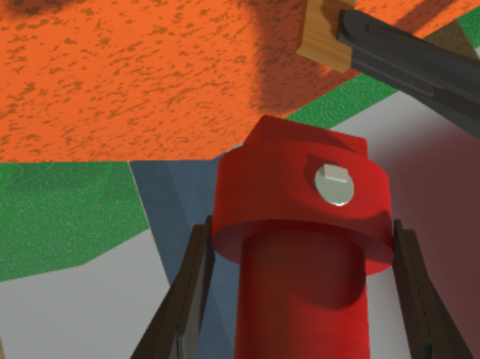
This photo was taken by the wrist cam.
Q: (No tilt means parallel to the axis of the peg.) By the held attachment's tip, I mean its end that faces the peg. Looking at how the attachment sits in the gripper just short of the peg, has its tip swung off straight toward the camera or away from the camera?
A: Its tip has swung 2° toward the camera.

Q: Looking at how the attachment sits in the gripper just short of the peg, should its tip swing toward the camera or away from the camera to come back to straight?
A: Its tip should swing 2° away from the camera.

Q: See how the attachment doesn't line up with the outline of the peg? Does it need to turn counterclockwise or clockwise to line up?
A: clockwise

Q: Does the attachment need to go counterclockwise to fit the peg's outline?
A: No

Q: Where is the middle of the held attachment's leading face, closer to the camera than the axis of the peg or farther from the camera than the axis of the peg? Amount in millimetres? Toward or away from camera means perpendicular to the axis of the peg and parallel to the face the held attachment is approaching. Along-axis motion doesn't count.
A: 4.6 mm closer

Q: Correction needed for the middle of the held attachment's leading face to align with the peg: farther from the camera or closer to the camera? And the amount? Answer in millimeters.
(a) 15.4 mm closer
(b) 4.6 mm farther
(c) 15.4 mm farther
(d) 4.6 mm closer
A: b

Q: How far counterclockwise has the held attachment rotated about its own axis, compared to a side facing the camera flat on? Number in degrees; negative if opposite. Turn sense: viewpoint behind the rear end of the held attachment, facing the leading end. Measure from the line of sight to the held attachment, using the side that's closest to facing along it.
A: -23

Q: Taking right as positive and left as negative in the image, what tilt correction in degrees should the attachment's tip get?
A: 5°

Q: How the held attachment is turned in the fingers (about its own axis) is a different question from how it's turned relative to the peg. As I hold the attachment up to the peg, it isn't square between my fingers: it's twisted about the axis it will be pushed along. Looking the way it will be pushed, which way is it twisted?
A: Clockwise

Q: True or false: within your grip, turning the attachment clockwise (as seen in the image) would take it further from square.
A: True

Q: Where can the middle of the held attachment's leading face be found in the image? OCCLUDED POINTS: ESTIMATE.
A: (304, 141)

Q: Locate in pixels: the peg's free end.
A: (322, 59)

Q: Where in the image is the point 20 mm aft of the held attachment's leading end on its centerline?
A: (303, 218)

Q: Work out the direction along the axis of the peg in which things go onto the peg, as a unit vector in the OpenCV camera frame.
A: [0.15, -0.74, 0.66]

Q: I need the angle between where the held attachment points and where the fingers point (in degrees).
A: 34

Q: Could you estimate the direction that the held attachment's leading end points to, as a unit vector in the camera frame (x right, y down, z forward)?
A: [0.05, -0.77, 0.63]

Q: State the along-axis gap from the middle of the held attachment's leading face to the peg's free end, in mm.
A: 30.5

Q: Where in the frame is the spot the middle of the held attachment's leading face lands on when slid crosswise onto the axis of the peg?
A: (312, 152)

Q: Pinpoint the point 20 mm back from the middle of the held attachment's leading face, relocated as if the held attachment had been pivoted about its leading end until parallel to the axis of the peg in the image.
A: (295, 216)

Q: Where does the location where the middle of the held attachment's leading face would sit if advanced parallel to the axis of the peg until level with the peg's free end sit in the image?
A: (315, 47)

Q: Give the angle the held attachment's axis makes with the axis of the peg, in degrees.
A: 6
